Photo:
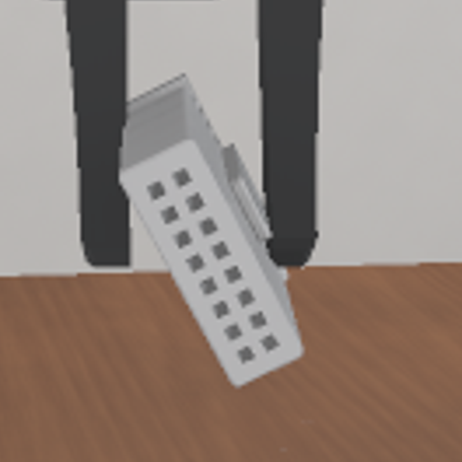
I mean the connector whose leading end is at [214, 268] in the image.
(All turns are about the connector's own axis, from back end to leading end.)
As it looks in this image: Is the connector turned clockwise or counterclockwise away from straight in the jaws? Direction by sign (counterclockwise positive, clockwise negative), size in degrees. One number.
27
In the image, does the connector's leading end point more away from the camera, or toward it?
Toward
